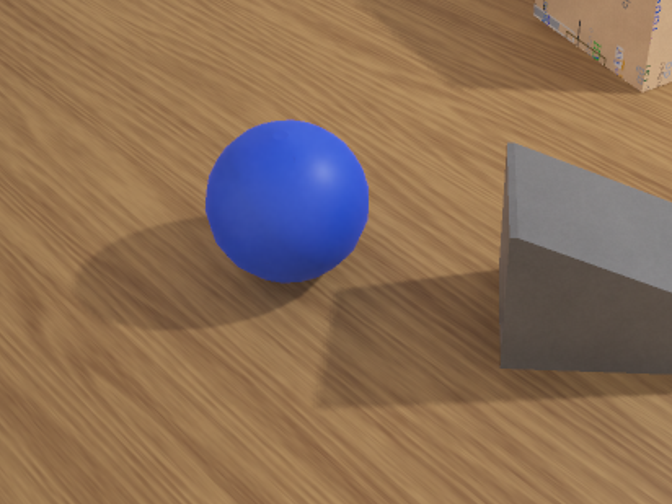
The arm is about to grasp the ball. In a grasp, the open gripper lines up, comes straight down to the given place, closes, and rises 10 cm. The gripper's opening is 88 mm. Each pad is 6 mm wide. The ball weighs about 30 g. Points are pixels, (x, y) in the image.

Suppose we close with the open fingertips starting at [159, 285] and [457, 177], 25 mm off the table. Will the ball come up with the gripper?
No.
